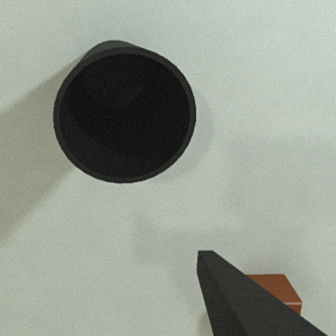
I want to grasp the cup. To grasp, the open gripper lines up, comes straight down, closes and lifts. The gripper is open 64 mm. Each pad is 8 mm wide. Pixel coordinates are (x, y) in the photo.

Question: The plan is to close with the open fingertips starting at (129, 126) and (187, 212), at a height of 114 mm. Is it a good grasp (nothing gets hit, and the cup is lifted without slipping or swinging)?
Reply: No.
